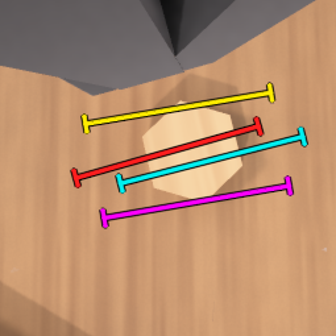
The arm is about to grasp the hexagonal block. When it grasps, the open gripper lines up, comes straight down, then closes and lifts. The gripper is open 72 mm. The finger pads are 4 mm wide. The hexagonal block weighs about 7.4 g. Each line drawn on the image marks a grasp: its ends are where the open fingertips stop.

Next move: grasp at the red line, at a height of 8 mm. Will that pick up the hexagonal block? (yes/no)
yes
